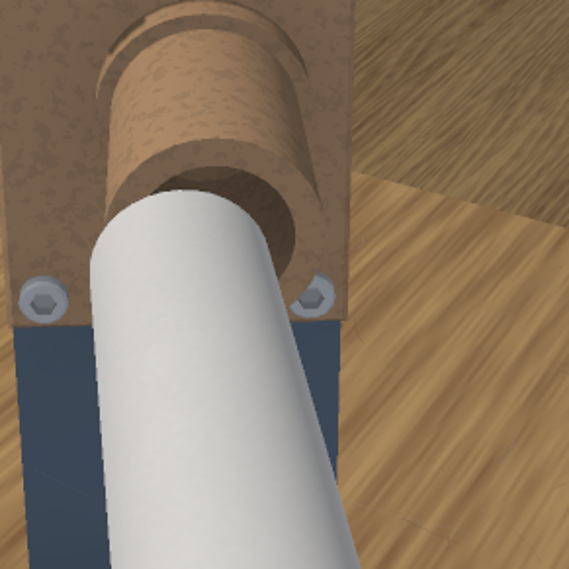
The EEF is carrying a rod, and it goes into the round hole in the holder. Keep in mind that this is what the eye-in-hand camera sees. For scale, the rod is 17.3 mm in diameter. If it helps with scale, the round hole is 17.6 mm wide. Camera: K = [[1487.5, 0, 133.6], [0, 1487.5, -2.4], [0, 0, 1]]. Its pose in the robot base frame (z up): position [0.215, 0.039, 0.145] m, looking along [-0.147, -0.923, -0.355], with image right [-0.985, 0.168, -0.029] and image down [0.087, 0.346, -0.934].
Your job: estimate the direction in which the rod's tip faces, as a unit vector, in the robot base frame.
[-0.10, -0.99, 0.01]
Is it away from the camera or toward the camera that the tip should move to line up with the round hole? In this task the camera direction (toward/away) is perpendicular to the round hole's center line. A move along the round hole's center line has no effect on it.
away
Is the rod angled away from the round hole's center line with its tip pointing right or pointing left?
left
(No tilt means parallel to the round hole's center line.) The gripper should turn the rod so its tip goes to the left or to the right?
So the tip goes to the right.
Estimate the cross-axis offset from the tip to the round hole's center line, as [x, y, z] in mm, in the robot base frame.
[-3.9, 0.7, -7.3]
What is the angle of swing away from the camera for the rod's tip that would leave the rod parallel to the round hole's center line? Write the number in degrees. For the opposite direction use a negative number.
1.0
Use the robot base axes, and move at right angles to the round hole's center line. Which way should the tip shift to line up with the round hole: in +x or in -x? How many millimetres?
3.9 mm -x
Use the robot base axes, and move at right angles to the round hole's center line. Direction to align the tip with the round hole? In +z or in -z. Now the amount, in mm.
7.3 mm -z
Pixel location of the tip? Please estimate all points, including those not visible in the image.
(180, 270)
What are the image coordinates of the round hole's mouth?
(214, 238)
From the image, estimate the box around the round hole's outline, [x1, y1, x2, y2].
[134, 166, 294, 307]
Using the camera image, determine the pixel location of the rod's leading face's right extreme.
(270, 261)
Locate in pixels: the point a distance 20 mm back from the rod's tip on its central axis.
(203, 399)
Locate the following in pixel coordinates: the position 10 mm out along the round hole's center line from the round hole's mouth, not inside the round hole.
(218, 287)
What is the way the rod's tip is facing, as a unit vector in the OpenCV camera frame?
[-0.07, -0.37, 0.93]
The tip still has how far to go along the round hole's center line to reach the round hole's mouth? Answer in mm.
18.5 mm
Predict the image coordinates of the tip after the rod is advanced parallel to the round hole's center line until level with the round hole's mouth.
(176, 179)
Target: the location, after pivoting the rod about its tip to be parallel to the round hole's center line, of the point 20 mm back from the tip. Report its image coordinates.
(185, 397)
